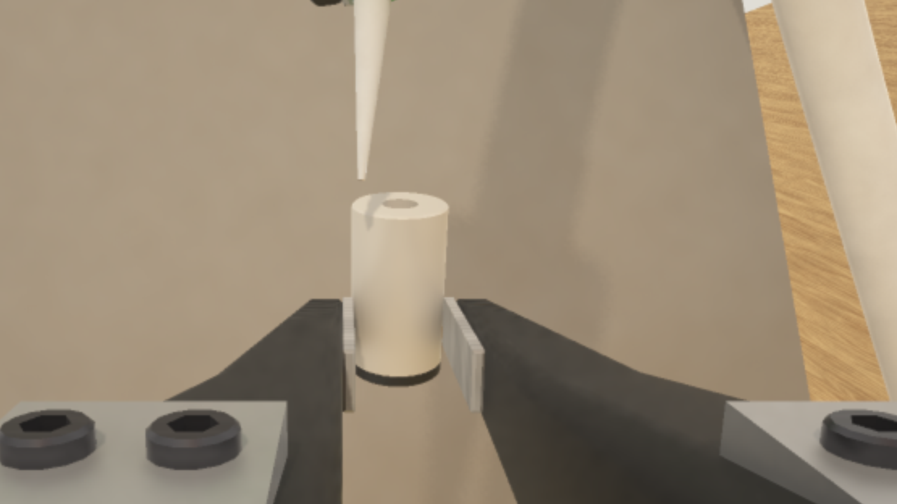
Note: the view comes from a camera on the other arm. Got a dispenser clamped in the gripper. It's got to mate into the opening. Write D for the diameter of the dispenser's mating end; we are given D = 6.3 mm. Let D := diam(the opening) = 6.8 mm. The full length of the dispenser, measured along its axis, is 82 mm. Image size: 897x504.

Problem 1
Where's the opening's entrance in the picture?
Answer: (400, 203)
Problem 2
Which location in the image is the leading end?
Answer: (361, 180)
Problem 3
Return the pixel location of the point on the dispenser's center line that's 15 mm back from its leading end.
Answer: (367, 88)
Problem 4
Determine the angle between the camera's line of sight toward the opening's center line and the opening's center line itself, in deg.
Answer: 75
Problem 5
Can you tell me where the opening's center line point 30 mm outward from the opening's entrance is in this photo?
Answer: (404, 33)
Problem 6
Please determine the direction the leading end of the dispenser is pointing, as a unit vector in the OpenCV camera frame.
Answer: [-0.06, 1.00, 0.05]
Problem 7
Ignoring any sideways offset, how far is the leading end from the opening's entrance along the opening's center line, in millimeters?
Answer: 8 mm
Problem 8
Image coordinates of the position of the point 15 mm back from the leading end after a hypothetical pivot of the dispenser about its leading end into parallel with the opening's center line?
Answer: (362, 86)
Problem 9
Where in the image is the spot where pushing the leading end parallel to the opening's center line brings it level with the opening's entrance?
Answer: (361, 226)
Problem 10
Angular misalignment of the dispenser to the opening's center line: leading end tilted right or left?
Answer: left
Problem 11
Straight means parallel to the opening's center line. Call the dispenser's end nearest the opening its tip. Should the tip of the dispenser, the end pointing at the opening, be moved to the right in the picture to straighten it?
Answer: Yes
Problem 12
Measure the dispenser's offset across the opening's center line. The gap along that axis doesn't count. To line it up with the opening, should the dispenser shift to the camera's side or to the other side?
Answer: the other side
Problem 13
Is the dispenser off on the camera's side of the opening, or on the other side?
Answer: the camera's side
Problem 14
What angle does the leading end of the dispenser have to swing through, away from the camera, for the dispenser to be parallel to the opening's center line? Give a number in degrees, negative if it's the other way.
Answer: 20
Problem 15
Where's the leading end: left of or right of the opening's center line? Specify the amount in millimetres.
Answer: 7 mm left
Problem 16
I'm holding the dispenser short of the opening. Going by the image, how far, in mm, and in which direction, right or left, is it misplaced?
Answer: 7 mm, left
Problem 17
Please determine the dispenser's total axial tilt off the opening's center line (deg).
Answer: 20
